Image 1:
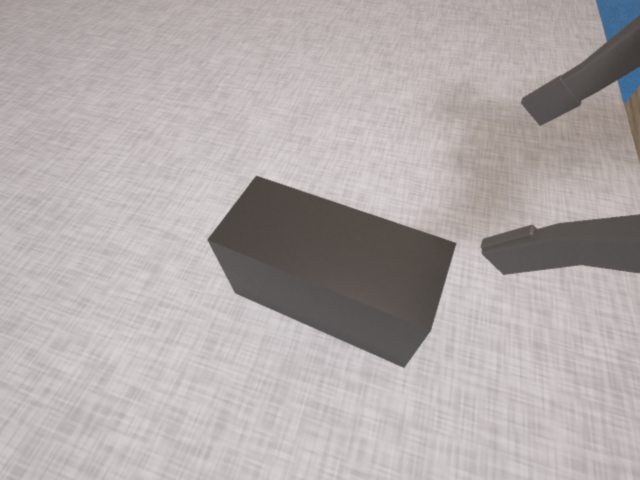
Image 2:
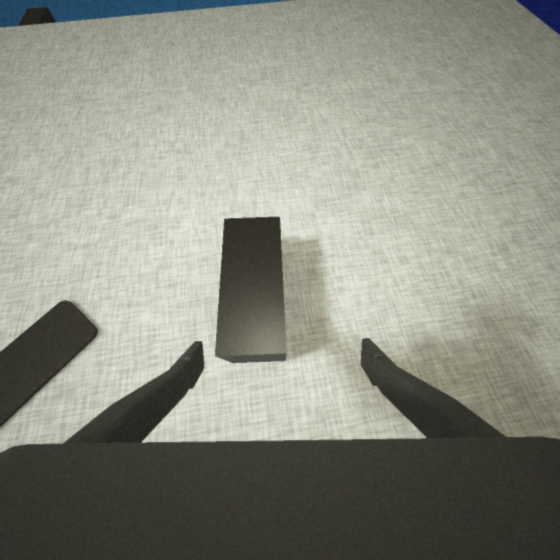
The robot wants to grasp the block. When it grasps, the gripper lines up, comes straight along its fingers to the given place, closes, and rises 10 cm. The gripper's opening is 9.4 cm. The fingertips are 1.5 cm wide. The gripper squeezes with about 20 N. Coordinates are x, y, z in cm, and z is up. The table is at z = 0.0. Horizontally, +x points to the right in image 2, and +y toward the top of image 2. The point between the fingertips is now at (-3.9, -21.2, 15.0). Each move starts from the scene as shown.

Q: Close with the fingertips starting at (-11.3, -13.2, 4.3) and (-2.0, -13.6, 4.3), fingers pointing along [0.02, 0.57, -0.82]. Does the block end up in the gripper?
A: Yes.

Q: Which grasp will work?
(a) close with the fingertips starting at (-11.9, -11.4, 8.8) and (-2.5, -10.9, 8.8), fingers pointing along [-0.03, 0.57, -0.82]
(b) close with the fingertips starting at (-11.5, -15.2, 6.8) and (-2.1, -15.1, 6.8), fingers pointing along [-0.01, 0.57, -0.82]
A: (b)
